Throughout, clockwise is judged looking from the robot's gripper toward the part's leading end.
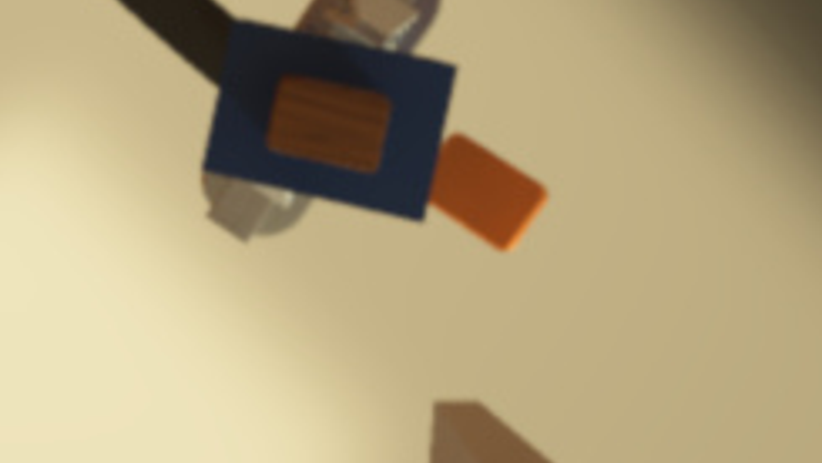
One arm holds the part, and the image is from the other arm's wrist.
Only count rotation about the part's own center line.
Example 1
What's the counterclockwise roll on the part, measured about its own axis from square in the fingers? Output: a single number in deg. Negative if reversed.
-21
